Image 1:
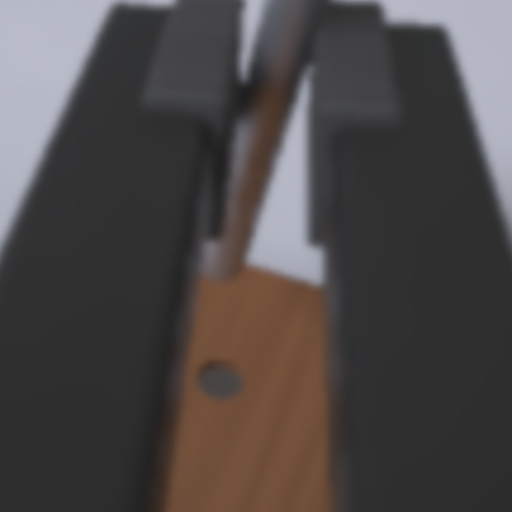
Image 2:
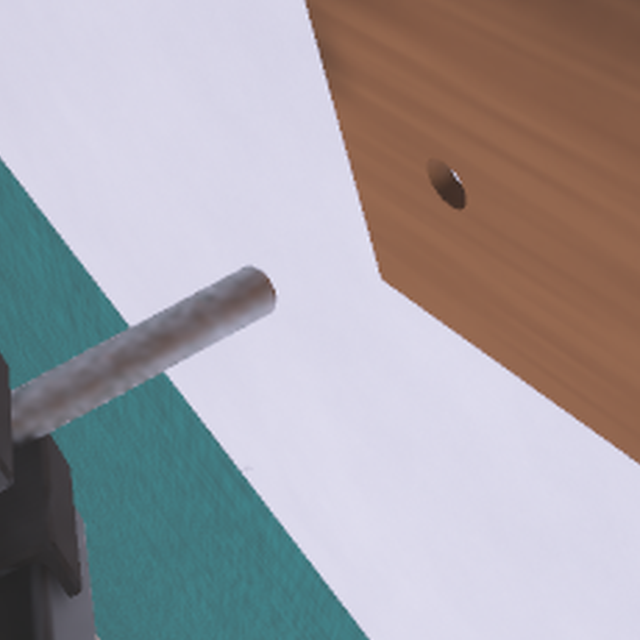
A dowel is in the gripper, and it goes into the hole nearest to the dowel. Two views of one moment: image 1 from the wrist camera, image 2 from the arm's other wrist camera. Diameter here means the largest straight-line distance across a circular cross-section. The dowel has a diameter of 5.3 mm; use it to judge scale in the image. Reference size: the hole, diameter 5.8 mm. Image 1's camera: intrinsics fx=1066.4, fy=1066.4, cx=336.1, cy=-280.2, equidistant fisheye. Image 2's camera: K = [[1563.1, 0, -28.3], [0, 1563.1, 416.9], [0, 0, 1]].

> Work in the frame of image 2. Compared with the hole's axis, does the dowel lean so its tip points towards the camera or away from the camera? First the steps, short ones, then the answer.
If it were straight, the dowel would be seen about 73° from end-on
It's seen about 69° from end-on
Its back end leans 73 - 69 = 4° towards the camera, so its tip points away from the camera
Answer: Away
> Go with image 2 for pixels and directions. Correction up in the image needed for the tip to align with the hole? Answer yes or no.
No
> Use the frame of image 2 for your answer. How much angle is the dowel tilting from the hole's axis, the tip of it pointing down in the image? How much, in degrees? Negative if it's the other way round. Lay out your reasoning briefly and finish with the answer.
Tip at [264, 286]
20 mm back along its center line: [91, 379]
If it were straight, that would be at [97, 396]
The difference has a component of 17.9 px up in the image
At about 10.29 px/mm, that's 17.9 / 10.29 = 1.7 mm
Its back end leans asin(1.7 / 20) = 5° that way, so its tip points down in the image
Answer: 5
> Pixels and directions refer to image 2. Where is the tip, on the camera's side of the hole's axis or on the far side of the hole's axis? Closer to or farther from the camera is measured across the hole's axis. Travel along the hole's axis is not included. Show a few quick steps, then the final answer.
Image 2: tip at [264, 286], hole at [446, 183]
Image 1: tip at [220, 264], hole at [220, 379]
Let g be the gap along the axis, d the offset away from image 2's camera, and s the offset downward in image 2
s ≈ -1.4 mm
In image 2 it looks 19.5 mm out along the axis: 0.92 g + 0.4 d = 19.5
In image 1 it looks 13.1 mm out along the axis: 0.45 g + 0.8 d - 0.39 s = 13.1
Solving: g = 19.0 mm, d = 5.0 mm
Answer: Far side
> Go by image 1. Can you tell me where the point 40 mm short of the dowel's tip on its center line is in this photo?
[288, 27]
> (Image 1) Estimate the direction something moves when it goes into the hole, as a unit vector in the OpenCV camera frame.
[-0.11, 0.88, 0.46]
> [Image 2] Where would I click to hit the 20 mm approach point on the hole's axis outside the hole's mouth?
[277, 295]
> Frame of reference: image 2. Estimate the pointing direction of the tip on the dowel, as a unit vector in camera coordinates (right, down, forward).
[0.87, -0.46, 0.16]
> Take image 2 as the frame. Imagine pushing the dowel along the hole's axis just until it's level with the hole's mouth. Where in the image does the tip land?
[420, 183]
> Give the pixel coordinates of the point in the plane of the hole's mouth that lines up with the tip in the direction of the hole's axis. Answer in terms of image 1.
[215, 344]
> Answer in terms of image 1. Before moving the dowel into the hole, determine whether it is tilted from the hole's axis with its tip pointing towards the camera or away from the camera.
Away
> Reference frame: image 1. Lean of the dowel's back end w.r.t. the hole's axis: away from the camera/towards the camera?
Towards
